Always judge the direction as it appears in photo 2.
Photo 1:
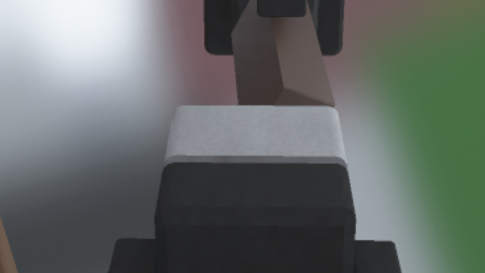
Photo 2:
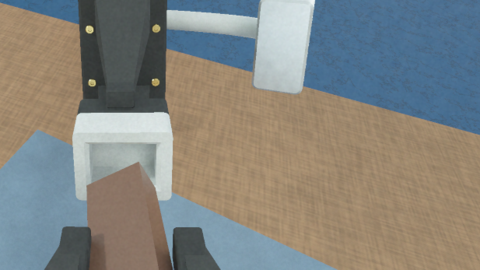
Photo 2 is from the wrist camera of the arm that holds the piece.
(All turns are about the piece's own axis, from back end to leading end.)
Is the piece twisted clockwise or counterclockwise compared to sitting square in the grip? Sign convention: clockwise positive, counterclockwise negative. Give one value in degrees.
-26

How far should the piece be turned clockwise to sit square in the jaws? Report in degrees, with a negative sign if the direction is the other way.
26

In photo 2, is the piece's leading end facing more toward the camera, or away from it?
away
